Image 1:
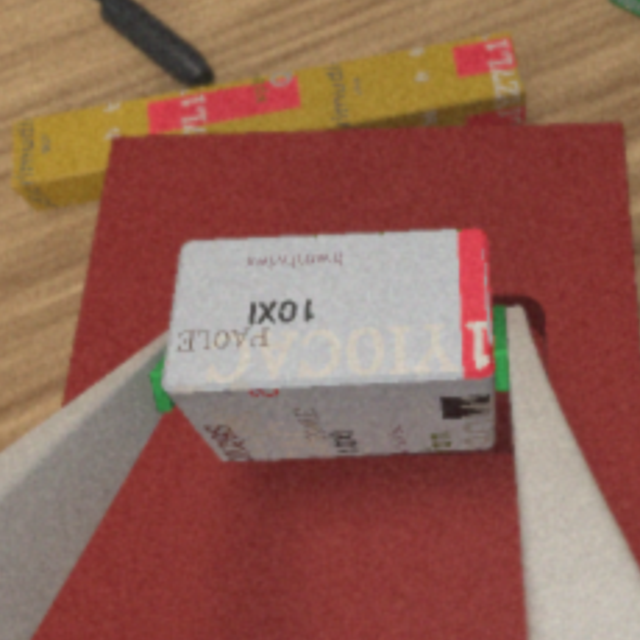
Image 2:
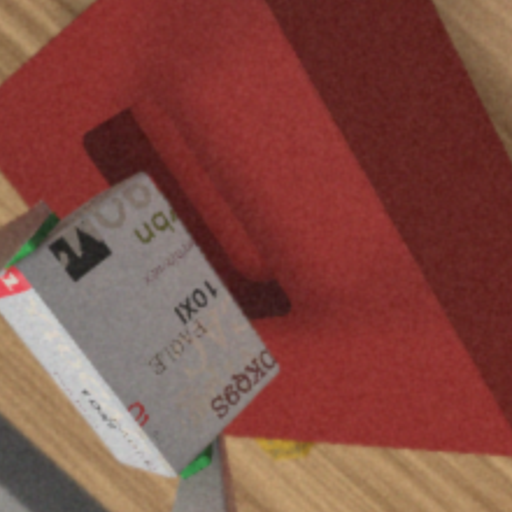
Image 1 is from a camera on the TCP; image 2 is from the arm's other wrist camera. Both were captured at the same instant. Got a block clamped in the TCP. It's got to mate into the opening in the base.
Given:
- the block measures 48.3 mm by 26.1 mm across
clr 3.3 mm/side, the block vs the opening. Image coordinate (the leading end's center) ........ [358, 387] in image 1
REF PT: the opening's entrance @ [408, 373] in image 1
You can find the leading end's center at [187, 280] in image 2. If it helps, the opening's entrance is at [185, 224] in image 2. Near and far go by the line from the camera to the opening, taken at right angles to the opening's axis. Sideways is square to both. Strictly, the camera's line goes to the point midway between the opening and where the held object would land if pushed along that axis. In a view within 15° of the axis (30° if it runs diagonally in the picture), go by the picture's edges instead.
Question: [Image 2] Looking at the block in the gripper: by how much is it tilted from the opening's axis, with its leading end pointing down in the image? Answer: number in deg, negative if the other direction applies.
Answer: 4
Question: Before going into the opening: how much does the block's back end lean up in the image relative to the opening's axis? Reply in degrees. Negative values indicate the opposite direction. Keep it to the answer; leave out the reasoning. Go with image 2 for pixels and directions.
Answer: 4
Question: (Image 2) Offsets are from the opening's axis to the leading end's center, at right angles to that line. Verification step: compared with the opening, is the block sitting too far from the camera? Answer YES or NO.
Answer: NO
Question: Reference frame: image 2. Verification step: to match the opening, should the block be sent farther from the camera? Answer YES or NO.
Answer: YES
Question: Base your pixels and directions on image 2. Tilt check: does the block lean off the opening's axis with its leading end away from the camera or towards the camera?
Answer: towards
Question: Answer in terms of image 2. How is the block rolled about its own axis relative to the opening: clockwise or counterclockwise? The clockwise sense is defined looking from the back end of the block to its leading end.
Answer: counterclockwise
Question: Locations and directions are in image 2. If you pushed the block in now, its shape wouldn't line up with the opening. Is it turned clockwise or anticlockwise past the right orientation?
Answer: It's turned anticlockwise past it.
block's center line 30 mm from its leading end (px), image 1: [332, 308]
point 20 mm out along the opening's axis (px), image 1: [394, 338]
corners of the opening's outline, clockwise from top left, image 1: [277, 300], [544, 294], [550, 453], [262, 458]
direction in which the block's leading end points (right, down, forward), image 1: [0.00, 0.49, 0.87]
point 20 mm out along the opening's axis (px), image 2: [125, 279]
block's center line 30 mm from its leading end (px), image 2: [78, 373]
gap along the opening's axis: 11.9 mm
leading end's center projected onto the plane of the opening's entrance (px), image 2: [221, 246]
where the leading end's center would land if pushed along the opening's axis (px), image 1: [369, 406]
